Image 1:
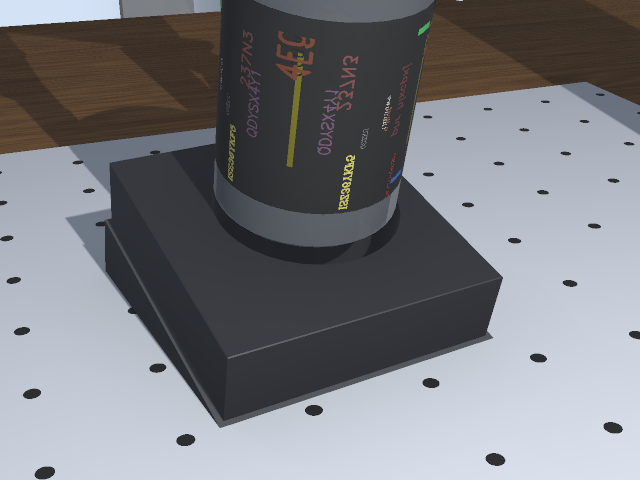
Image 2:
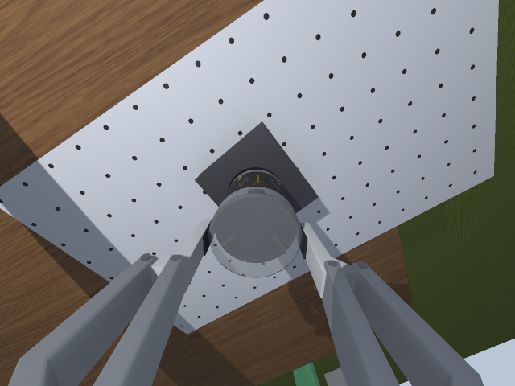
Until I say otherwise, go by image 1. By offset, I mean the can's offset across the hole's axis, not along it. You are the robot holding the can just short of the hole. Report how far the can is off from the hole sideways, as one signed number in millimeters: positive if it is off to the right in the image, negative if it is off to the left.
-1.1 mm
